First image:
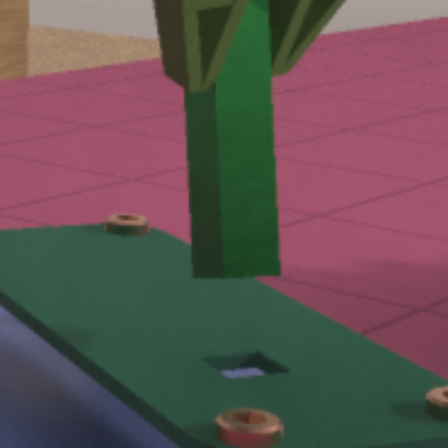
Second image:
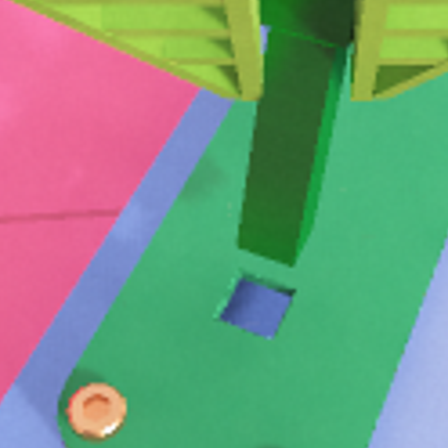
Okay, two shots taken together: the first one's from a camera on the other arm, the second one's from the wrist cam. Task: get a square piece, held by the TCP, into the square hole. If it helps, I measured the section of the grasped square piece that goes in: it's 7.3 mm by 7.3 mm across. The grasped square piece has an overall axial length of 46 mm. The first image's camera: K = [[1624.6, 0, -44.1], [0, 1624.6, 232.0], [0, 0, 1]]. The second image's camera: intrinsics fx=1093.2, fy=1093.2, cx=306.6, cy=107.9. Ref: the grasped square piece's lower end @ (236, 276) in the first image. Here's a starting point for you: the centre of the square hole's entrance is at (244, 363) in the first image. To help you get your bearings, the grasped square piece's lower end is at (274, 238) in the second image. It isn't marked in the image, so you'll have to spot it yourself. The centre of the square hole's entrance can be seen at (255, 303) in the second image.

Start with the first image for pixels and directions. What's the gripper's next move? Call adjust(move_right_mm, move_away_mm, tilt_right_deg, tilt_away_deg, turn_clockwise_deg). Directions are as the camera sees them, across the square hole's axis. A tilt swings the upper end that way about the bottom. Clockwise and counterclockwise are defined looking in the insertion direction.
adjust(1.5, -3.9, 6, -12, 2)
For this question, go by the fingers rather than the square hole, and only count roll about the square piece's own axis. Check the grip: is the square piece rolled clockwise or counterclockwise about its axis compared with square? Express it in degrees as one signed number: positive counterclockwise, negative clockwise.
-19
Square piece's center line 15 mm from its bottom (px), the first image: (230, 145)
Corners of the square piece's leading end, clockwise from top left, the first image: (192, 278), (247, 274), (281, 275), (224, 279)
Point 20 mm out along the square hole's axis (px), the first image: (255, 190)
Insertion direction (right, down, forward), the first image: [-0.02, 0.97, 0.24]
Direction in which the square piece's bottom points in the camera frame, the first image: [0.05, 1.00, 0.01]
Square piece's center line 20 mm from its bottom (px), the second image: (298, 106)
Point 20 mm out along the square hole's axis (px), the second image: (258, 209)
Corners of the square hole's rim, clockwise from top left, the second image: (240, 269), (295, 289), (271, 338), (215, 317)
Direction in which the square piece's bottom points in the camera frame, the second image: [-0.15, 0.80, 0.58]
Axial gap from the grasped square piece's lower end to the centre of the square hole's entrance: 9.1 mm
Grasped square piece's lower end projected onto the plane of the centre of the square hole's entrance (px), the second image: (273, 278)
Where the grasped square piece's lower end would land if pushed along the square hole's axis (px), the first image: (231, 352)
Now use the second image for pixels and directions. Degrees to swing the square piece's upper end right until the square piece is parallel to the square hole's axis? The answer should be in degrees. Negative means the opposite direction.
-6
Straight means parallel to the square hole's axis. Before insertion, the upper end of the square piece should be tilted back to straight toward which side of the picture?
Left
